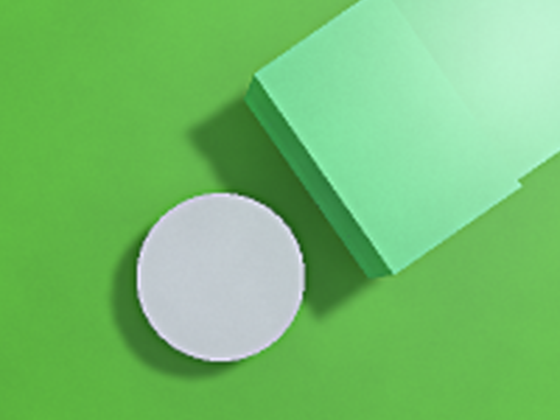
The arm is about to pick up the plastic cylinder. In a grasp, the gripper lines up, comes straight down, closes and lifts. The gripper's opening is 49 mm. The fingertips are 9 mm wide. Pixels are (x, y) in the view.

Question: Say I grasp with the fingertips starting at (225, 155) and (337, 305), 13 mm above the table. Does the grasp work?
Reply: No
